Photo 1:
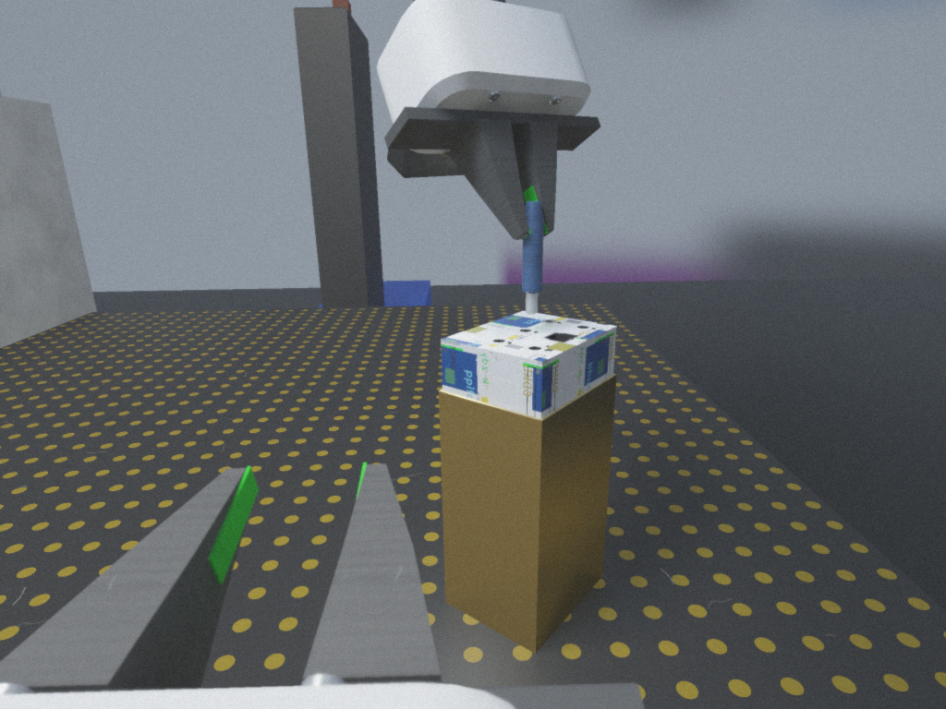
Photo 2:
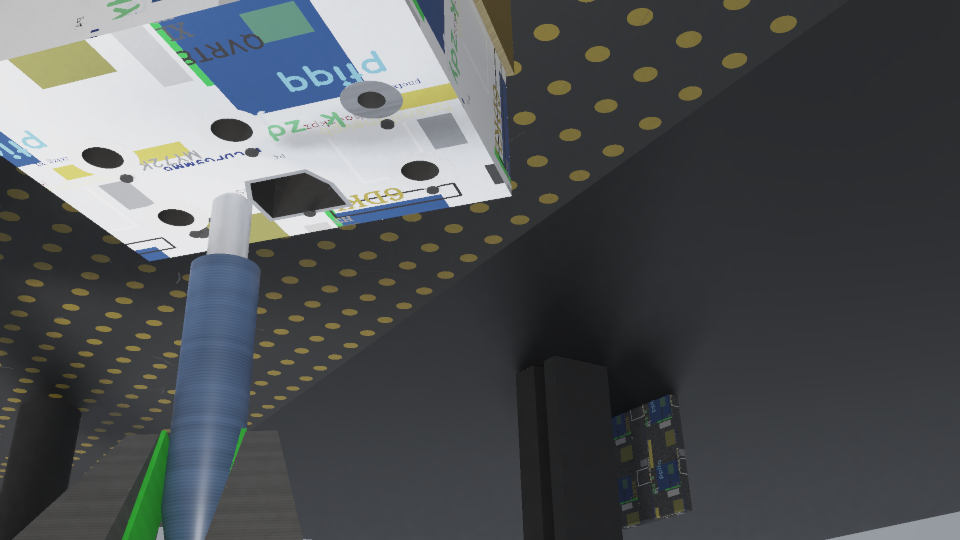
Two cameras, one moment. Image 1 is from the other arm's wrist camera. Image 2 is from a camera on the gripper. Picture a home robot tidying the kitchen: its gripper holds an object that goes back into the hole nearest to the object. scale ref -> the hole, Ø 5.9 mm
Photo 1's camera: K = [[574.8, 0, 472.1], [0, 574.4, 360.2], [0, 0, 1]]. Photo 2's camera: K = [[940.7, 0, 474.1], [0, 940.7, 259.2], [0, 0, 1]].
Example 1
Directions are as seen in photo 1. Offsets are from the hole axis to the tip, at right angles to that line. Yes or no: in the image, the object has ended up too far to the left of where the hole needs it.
No

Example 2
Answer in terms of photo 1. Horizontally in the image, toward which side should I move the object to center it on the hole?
The left.

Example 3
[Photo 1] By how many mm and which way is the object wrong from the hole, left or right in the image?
3 mm right

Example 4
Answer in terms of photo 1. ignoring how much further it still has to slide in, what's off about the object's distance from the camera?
it's too close

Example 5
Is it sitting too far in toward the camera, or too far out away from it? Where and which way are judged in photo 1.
Too far in toward the camera
